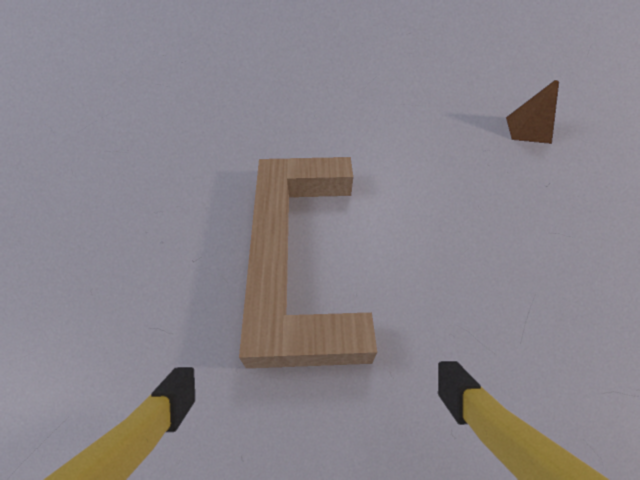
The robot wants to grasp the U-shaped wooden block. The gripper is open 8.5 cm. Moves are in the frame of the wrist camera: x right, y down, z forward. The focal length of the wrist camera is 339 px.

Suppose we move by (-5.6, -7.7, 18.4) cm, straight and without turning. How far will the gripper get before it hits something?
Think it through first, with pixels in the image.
Path of the gripper's tip: (317, 381) to (255, 209)
Height above the table: 8.9 cm to -1.6 cm
After 17.0 cm, a finger hits the table at (321, 229).
Answer: About 17.0 cm

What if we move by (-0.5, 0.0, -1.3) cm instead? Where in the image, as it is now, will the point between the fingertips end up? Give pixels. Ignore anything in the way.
(299, 397)

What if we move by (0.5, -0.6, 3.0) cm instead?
(329, 339)

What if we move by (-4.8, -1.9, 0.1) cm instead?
(182, 326)

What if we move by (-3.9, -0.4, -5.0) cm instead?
(123, 463)
